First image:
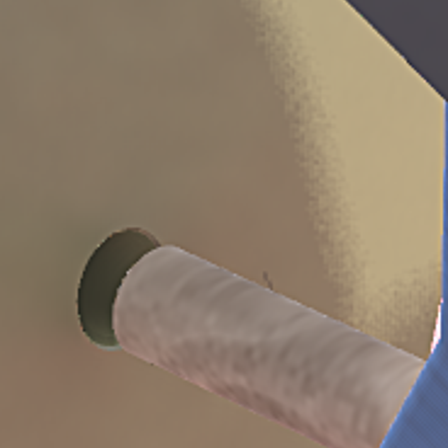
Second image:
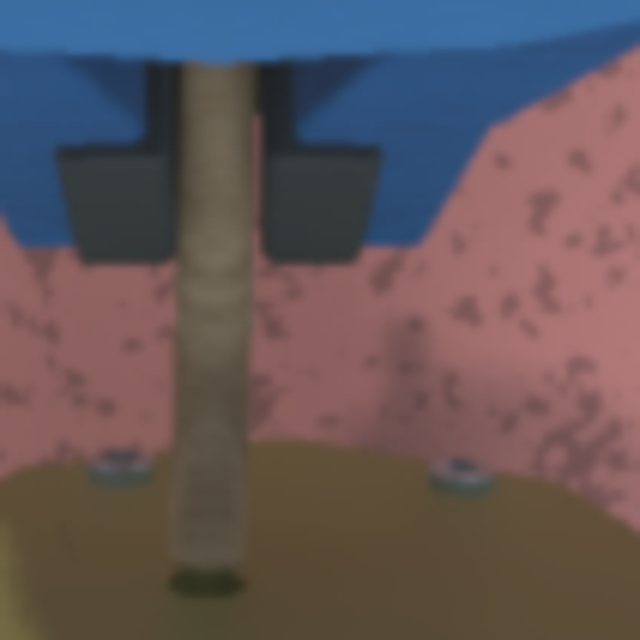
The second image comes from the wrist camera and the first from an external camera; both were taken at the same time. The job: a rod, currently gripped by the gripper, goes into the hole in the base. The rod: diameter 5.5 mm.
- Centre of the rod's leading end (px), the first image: (146, 297)
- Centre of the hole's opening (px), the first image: (122, 289)
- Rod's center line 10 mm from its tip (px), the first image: (302, 369)
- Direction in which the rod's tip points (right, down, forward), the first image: [-0.72, -0.36, 0.59]
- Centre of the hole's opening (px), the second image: (206, 581)
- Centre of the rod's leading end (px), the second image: (207, 560)
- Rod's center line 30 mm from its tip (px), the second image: (217, 140)
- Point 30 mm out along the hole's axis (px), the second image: (217, 169)
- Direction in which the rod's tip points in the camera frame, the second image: [-0.02, 0.96, 0.26]
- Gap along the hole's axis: 2 mm
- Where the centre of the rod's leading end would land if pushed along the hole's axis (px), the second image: (206, 581)
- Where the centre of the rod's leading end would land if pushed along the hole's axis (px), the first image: (121, 289)
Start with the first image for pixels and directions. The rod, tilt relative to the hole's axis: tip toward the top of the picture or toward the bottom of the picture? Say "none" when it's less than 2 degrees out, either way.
Up
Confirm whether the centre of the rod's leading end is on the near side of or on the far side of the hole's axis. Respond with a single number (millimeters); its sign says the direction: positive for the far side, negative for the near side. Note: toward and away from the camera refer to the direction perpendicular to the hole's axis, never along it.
0
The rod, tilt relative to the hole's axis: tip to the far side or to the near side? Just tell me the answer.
Near side
